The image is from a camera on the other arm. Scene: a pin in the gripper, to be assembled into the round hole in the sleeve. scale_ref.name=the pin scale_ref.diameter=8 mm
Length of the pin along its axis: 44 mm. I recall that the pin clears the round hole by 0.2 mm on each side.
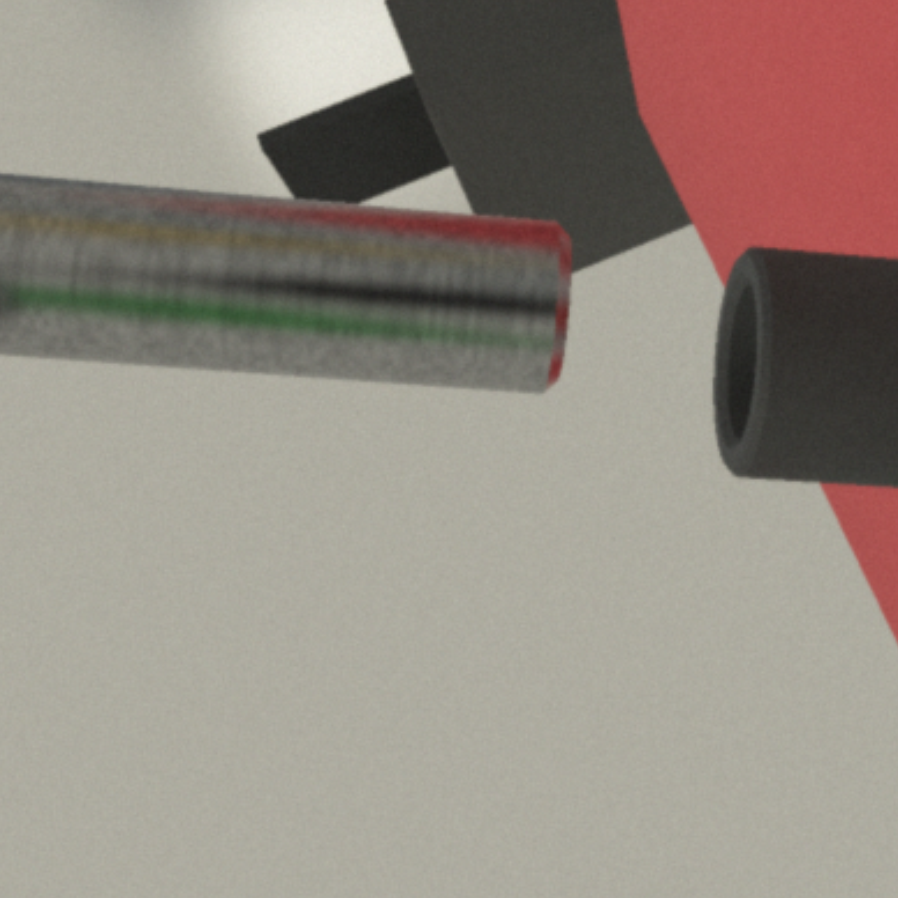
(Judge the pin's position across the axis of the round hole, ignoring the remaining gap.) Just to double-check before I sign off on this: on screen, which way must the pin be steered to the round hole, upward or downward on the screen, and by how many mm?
Downward, 1.9 mm

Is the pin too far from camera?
No

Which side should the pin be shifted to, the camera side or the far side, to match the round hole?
The far side, 8.4 mm.

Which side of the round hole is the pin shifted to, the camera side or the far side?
The camera side, 8.4 mm.
